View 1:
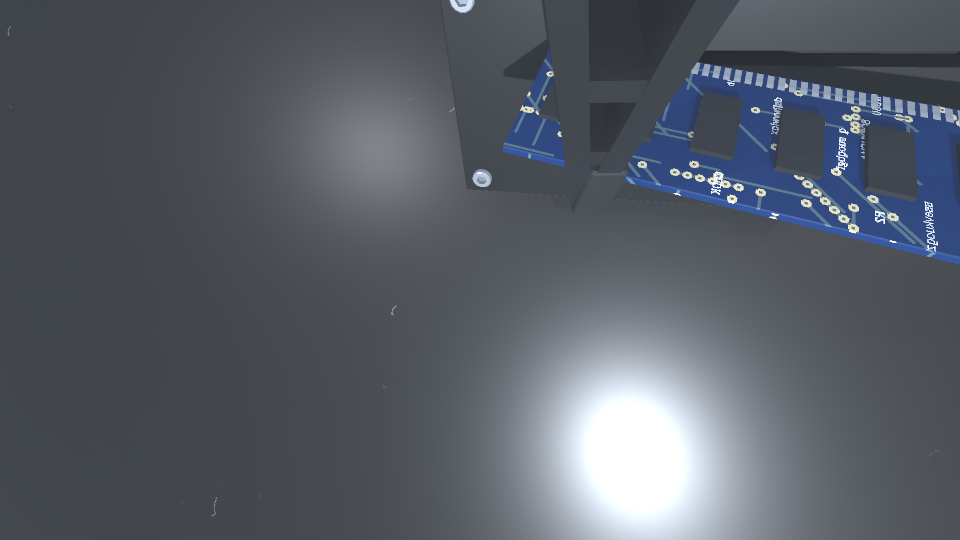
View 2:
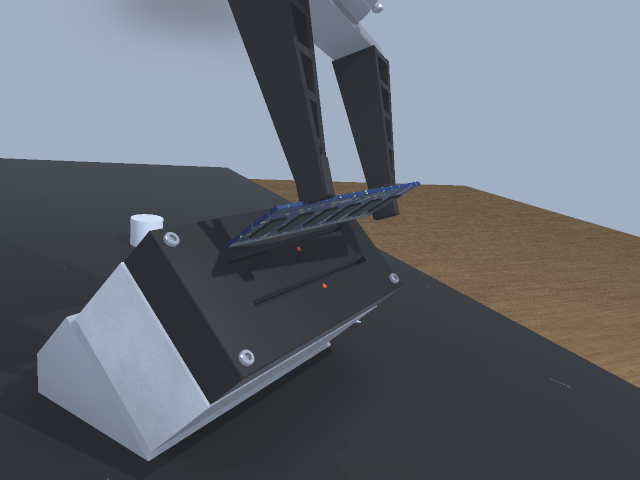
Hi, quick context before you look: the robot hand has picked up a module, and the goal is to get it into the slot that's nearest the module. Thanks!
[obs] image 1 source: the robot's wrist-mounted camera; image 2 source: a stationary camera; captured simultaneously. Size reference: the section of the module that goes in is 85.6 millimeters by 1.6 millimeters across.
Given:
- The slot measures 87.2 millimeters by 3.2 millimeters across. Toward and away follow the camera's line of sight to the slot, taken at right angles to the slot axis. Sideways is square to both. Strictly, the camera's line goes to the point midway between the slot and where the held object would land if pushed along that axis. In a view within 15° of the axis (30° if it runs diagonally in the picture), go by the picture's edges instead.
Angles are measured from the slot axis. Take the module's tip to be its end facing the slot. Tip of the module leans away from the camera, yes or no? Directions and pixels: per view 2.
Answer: Yes
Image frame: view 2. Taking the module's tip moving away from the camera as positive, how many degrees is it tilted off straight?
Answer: 13°
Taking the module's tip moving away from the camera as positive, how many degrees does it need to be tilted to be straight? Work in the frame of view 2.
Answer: -13°
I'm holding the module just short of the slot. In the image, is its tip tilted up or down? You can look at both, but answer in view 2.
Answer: Up
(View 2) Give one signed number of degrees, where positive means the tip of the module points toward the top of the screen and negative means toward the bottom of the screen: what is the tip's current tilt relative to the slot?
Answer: 7
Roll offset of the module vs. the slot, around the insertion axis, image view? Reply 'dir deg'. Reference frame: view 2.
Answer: cw 5
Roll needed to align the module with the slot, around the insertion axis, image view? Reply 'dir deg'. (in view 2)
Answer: ccw 5
